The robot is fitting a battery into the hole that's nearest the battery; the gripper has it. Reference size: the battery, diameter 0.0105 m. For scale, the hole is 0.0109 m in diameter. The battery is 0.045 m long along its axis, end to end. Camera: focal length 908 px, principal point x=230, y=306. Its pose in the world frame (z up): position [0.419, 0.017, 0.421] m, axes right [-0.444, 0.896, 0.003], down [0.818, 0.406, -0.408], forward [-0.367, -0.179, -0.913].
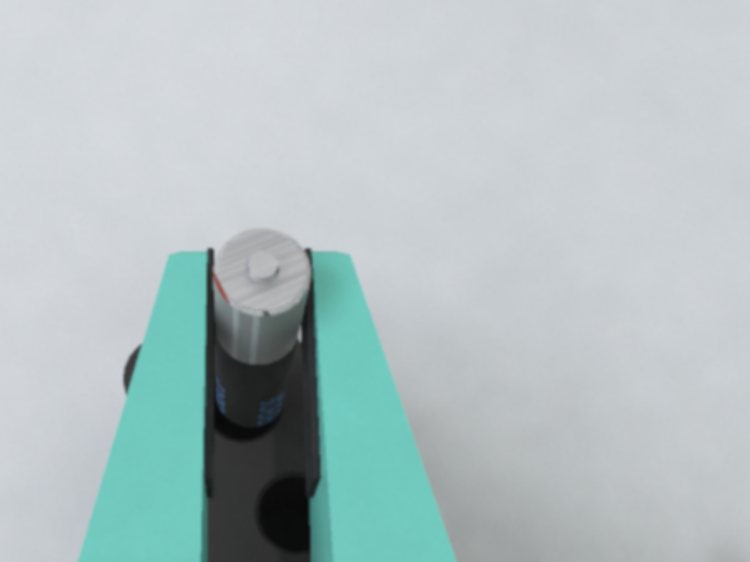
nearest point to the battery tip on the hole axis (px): x=243, y=403
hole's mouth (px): x=243, y=404
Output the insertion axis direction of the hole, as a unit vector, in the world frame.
[0.00, 0.00, -1.00]
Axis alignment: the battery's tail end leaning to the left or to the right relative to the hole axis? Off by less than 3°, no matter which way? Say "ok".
ok
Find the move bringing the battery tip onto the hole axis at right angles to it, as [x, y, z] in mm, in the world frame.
[1.9, -0.4, 0.0]
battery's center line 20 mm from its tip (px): x=255, y=348
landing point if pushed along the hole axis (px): x=250, y=394
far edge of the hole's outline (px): x=245, y=370
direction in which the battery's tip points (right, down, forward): [-0.01, 0.39, 0.92]
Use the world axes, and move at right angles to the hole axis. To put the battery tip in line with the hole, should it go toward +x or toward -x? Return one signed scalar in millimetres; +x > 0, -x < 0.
1.9
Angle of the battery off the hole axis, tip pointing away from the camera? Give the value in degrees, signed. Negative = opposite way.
1
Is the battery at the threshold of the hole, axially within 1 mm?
yes
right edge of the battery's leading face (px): x=283, y=396
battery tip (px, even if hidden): x=250, y=394
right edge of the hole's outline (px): x=278, y=406
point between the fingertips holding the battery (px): x=258, y=265
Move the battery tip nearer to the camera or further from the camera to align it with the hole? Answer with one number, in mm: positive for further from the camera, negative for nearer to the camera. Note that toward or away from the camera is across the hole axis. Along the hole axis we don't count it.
-1.6
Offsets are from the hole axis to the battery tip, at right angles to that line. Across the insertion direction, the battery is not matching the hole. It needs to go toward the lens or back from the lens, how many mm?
Toward the lens, 1.6 mm.
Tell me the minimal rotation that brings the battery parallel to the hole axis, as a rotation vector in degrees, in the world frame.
[1, -1, 0]
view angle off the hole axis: 18°
